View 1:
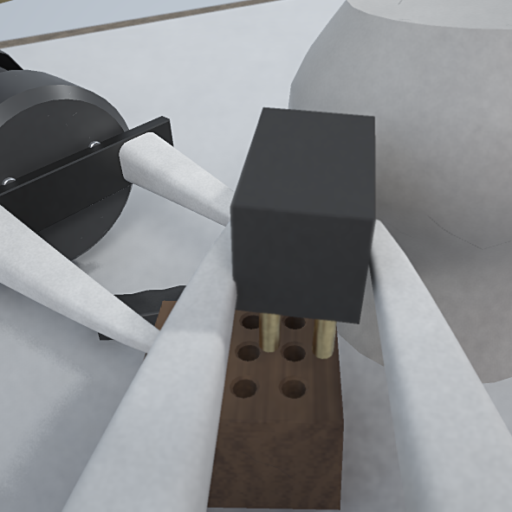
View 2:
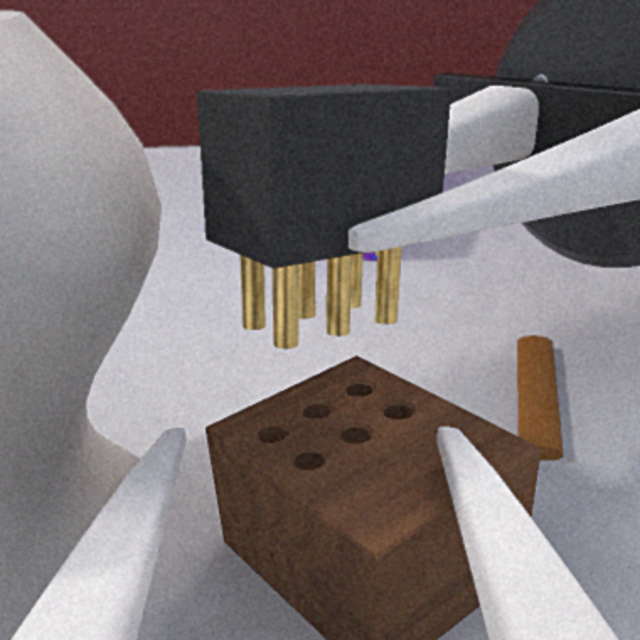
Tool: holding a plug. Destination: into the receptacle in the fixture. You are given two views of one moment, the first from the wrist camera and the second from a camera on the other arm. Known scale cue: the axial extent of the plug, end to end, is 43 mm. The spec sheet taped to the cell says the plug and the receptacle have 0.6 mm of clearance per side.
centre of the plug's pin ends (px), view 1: [301, 307]
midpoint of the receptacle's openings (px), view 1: [271, 351]
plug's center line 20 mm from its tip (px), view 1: [305, 244]
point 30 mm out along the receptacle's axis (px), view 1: [267, 257]
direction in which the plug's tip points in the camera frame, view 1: [-0.02, 0.80, 0.60]
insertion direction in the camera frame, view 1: [0.02, 0.87, 0.49]
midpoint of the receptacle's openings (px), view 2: [335, 420]
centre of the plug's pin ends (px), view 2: [320, 323]
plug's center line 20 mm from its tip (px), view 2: [321, 223]
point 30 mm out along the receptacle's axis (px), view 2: [329, 285]
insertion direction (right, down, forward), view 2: [0.08, 0.84, 0.54]
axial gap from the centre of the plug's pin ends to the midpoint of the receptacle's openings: 18.1 mm
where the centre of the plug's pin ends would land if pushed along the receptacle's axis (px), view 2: [324, 398]
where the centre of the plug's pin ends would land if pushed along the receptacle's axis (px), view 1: [301, 362]
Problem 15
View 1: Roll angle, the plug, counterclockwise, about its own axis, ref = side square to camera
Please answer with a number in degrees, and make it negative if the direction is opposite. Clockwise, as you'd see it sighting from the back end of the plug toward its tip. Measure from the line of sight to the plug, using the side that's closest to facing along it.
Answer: -3
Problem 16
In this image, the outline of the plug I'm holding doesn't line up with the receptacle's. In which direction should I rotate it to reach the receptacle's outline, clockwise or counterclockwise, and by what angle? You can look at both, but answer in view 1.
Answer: Counterclockwise, 5°.
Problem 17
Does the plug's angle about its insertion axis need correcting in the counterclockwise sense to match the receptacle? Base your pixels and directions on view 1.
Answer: Yes.
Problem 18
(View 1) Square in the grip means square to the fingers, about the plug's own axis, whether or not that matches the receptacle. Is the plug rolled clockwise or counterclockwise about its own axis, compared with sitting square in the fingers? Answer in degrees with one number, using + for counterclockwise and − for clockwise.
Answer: -6
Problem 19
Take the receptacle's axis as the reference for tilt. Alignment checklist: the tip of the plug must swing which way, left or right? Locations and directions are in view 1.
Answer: right
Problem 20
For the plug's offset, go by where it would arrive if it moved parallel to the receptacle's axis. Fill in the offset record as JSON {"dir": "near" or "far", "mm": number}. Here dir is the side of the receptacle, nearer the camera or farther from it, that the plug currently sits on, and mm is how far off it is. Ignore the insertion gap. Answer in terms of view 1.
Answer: {"dir": "near", "mm": 4.2}
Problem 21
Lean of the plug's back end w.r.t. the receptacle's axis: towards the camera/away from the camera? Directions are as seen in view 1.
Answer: towards
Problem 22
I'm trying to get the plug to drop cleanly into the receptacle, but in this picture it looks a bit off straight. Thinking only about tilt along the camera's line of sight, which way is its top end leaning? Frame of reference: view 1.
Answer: Toward the camera
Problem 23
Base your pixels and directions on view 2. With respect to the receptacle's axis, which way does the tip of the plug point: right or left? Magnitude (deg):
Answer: 4° left
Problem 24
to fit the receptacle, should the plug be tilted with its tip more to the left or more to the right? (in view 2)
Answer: right
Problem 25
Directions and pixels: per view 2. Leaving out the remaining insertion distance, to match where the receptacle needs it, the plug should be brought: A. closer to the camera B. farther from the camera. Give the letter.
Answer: A
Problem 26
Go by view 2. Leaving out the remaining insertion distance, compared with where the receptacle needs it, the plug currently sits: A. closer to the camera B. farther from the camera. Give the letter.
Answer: B
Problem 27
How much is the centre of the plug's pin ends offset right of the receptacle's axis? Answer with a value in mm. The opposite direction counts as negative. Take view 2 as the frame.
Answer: -2.0
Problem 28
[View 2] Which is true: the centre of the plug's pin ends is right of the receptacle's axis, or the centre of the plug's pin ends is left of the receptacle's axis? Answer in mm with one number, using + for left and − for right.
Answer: 2.0
